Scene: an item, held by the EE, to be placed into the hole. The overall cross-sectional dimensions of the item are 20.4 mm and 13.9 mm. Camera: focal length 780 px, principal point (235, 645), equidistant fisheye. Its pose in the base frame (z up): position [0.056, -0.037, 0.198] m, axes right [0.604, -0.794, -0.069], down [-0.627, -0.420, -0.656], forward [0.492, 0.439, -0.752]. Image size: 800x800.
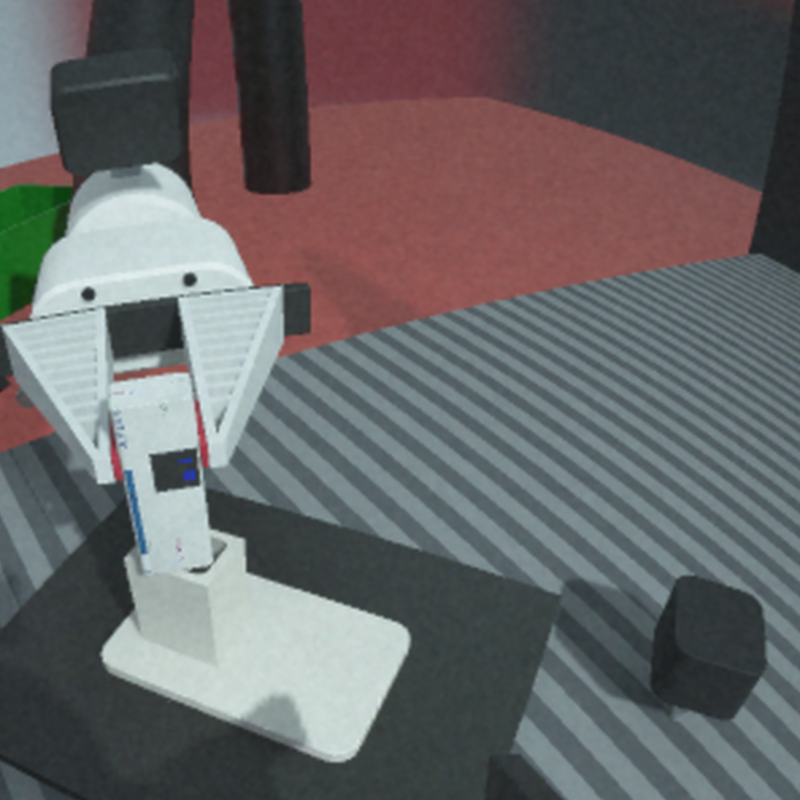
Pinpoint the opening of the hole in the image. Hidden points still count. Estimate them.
(184, 548)
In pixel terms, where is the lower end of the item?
(176, 554)
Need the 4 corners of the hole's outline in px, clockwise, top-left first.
(166, 523), (230, 542), (203, 576), (137, 555)
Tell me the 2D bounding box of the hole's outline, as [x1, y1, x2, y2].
[137, 523, 230, 576]
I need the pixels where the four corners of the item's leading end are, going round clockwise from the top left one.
(140, 544), (208, 534), (213, 565), (142, 576)
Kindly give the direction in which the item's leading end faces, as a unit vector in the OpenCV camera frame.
[0.07, 0.66, 0.75]
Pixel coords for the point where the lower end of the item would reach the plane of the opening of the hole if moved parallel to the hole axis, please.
(176, 557)
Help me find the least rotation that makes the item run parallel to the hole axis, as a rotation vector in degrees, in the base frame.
[0, 0, 0]
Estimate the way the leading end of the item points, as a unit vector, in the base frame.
[0.00, 0.00, -1.00]
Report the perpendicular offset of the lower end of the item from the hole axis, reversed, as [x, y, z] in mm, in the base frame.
[4.1, 0.6, 0.0]
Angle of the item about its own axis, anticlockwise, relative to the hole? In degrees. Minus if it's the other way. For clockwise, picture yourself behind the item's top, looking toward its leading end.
37
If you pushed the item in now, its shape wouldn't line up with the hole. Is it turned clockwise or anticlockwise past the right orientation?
It's turned anticlockwise past it.
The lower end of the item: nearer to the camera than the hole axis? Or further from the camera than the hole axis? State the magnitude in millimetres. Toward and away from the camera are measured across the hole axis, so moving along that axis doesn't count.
Nearer, 3.3 mm
